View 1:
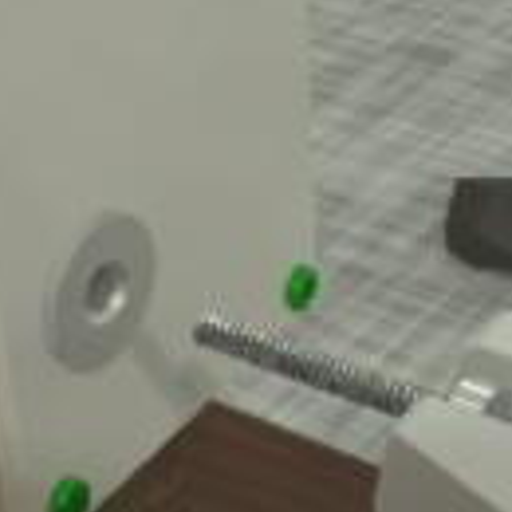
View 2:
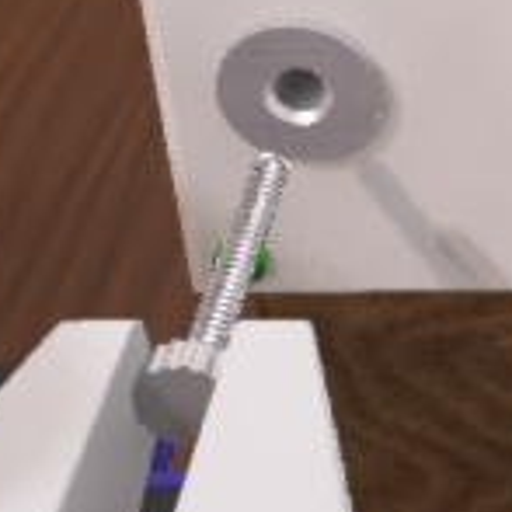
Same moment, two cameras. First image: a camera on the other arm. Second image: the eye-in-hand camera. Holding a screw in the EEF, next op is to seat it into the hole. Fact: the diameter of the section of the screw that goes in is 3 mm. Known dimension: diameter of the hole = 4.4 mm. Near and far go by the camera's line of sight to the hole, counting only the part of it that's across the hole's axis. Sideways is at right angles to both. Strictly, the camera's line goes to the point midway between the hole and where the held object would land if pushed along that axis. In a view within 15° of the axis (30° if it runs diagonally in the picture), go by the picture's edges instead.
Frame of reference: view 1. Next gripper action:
It's lined up and straight, so push it straight in.
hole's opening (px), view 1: [106, 292]
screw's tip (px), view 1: [201, 326]
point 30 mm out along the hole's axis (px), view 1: [423, 406]
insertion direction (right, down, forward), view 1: [-0.81, -0.27, 0.52]
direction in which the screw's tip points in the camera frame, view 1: [-0.80, -0.28, 0.52]
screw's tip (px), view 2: [272, 167]
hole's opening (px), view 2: [297, 95]
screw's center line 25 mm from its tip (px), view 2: [187, 396]
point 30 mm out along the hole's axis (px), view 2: [209, 347]
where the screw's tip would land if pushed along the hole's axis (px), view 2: [297, 95]
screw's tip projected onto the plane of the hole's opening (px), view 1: [106, 292]
